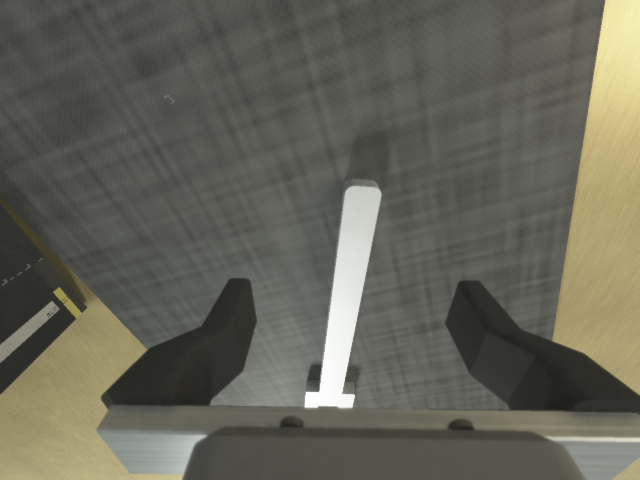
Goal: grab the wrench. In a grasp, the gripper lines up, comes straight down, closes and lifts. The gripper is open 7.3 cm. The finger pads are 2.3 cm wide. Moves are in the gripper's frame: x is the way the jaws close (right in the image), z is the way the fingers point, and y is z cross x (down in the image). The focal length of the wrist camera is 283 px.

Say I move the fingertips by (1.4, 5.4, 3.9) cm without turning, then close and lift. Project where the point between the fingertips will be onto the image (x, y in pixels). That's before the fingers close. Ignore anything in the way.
(365, 325)

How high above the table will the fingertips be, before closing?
0.6 cm

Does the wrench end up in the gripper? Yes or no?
Yes

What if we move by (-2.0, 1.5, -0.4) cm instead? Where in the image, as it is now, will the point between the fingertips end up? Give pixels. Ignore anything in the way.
(298, 339)

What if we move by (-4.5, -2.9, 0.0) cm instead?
(215, 233)
